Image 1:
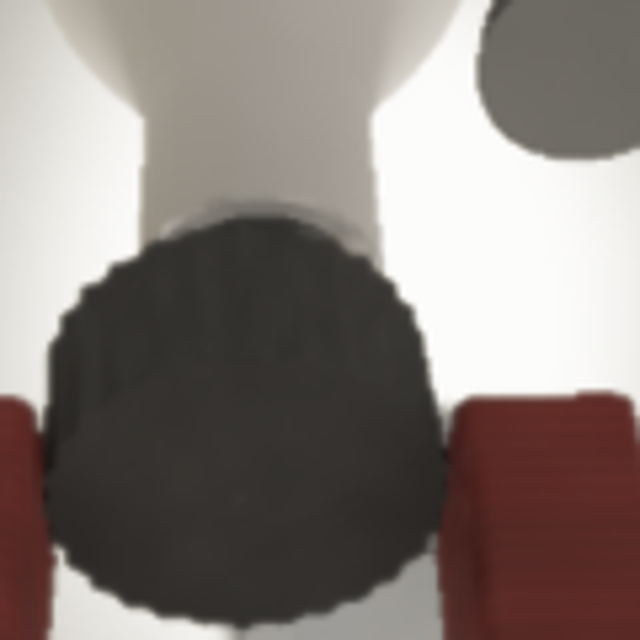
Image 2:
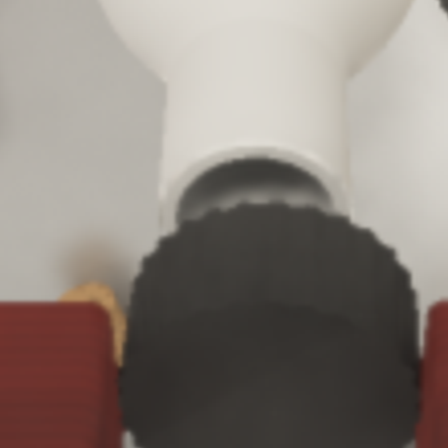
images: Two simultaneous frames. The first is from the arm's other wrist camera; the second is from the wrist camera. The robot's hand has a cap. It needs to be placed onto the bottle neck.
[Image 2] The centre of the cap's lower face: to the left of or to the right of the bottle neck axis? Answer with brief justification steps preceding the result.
Leading end at (274, 309), bottle neck at (256, 219)
Gap along the axis ≈ 9.2 mm
Pushed straight on, it lands at (273, 235)
Its miss has a component of 17.7 px to the right
Scale that way ≈ 11.3 px/mm
Offset = 17.7 / 11.3 = 1.6 mm
So: right

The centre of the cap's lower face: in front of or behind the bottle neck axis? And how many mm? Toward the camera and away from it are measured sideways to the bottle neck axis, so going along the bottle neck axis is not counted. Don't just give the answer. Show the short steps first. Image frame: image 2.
Image 2: leading end at (274, 309), bottle neck at (256, 219)
Image 1: leading end at (237, 371), bottle neck at (260, 296)
Let g be the gap along the axis, d the offset away from image 2's camera, and s the offset to the right in image 2
s ≈ 1.6 mm
In image 2 it looks 7.6 mm out along the axis: 0.66 g + 0.75 d - 0.01 s = 7.6
In image 1 it looks 4.7 mm out along the axis: 0.67 g - 0.74 d - 0.01 s = 4.7
Solving: g = 9.3 mm, d = 2.0 mm
So: behind, 2.0 mm

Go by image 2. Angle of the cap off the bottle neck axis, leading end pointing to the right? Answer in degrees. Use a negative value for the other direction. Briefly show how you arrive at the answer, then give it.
Leading end at (274, 309)
10 mm back along its center line: (269, 399)
If it were straight, that would be at (275, 399)
The difference has a component of 6.4 px to the left
At about 12.63 px/mm, that's 6.4 / 12.63 = 0.5 mm
Its tail end leans asin(0.5 / 10) = 3° that way, so its leading end points to the right
So: 3
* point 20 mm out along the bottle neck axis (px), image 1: (264, 520)
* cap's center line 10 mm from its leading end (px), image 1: (246, 490)
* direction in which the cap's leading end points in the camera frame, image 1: [-0.06, -0.72, 0.69]
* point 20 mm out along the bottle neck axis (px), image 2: (255, 391)
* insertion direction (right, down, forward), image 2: [-0.01, -0.72, 0.69]
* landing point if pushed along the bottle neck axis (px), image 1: (237, 274)

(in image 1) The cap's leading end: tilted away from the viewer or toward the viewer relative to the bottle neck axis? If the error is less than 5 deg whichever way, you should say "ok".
ok
